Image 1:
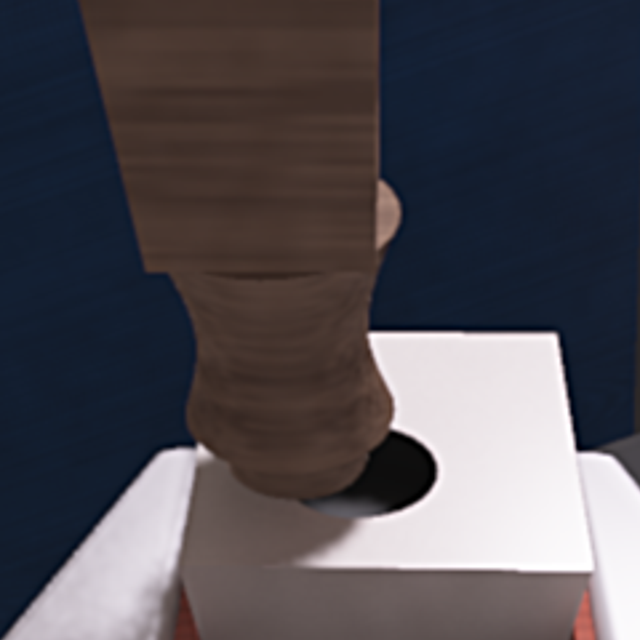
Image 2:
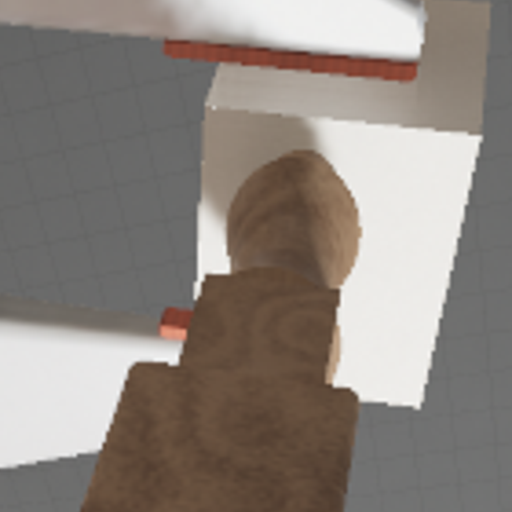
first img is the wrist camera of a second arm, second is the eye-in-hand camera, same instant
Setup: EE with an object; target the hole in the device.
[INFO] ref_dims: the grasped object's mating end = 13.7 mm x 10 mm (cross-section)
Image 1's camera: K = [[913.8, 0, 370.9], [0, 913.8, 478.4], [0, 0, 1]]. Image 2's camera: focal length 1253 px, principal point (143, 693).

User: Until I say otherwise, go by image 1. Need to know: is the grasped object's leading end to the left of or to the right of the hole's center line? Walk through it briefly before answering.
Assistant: Leading end at (296, 461), hole at (359, 469)
Gap along the axis ≈ 0.3 mm
Pushed straight in, it lands at (297, 463)
Its miss has a component of 62.0 px to the left
Scale that way ≈ 10.19 px/mm
Offset = 62.0 / 10.19 = 6.1 mm
=> Left

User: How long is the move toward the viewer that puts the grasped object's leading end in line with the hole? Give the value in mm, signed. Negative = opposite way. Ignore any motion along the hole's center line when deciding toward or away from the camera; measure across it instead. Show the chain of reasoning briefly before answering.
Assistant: Image 1: leading end at (296, 461), hole at (359, 469)
Image 2: leading end at (300, 201), hole at (290, 246)
Let g be the gap along the axis, d the offset away from image 1's camera, and s the offset to the right in image 1
s ≈ -6.1 mm
In image 1 it looks 1.0 mm out along the axis: 0.63 g + 0.77 d + 0.04 s = 1.0
In image 2 it looks 0.0 mm across the axis (right is positive): 0.98 d + 0.21 s = 0.0
Solving: g = 0.4 mm, d = 1.3 mm
=> 1.3

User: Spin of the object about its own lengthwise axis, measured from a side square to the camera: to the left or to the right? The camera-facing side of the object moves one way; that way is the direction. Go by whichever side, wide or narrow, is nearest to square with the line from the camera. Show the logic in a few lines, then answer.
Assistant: Across its leading end, its midline runs from (231, 460) to (362, 461)
Square to the camera, that would run from (231, 468) to (361, 454)
So it's rolled about 9° to the left
=> Left
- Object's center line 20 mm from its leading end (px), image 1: (279, 303)
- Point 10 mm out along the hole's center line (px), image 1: (357, 398)
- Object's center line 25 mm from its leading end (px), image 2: (271, 327)
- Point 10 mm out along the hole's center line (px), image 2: (279, 293)
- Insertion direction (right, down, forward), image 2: [0.20, -0.77, 0.61]
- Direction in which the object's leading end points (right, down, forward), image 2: [0.20, -0.77, 0.61]
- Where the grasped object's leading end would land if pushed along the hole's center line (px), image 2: (301, 200)

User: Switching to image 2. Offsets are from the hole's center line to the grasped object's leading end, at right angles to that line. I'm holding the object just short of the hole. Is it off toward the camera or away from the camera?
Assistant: It's off toward the camera.

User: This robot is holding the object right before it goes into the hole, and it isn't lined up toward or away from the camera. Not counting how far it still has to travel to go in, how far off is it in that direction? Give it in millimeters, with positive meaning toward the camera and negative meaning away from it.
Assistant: +6.2 mm
